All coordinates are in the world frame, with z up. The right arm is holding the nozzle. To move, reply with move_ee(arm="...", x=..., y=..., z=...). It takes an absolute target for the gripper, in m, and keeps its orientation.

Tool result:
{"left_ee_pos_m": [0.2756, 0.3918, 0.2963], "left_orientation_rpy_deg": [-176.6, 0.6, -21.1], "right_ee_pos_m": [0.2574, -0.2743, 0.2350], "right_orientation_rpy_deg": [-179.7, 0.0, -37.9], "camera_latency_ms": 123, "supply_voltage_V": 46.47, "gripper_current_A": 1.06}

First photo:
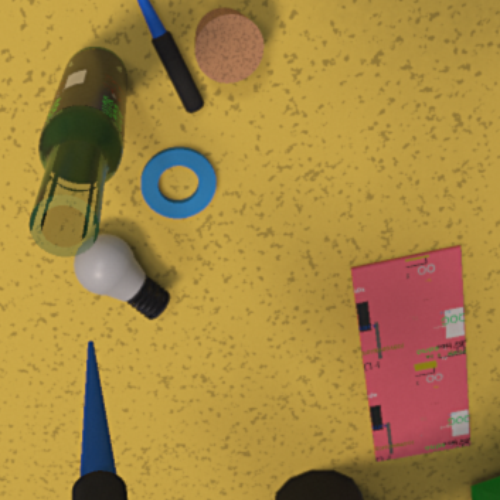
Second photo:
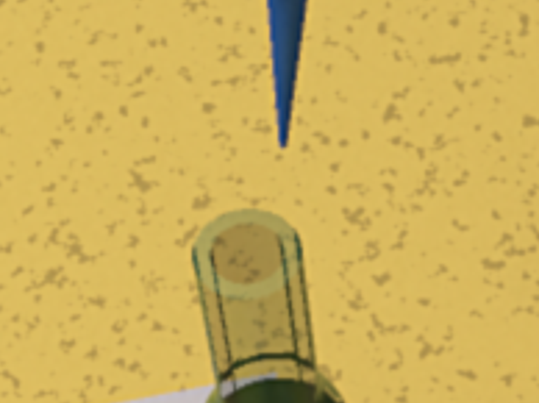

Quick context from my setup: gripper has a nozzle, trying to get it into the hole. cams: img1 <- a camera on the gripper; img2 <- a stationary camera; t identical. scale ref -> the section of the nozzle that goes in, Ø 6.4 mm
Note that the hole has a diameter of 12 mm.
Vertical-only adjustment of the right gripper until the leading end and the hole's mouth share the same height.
move_ee(arm="right", x=0.2574, y=-0.2743, z=0.1969)
